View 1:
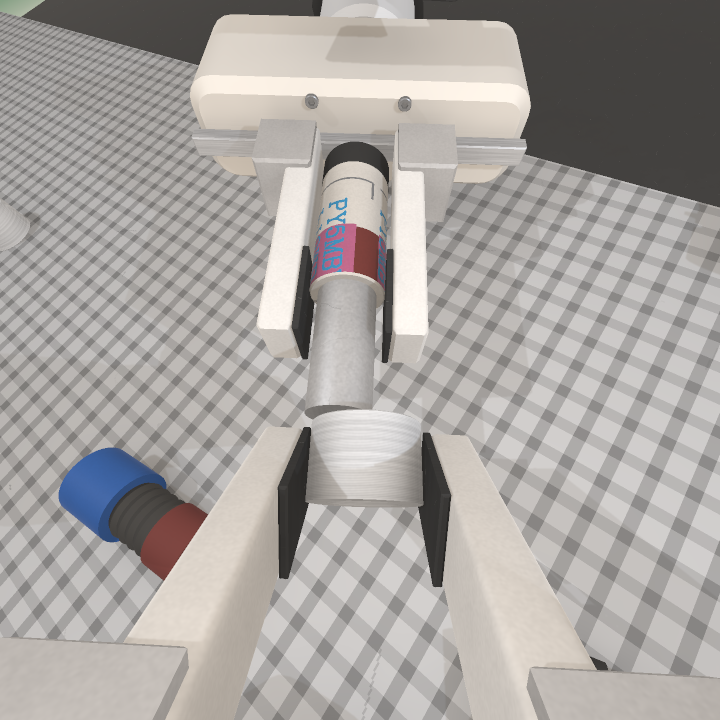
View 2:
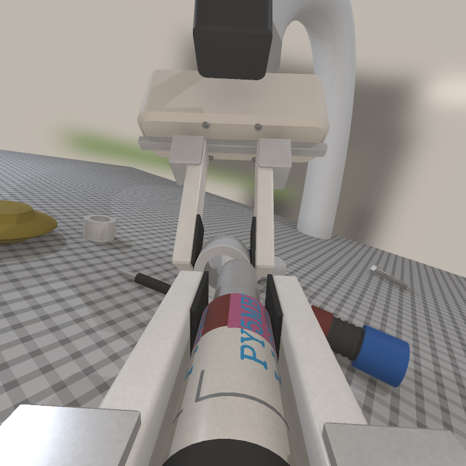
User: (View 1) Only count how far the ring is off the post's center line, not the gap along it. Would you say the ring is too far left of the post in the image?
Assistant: No
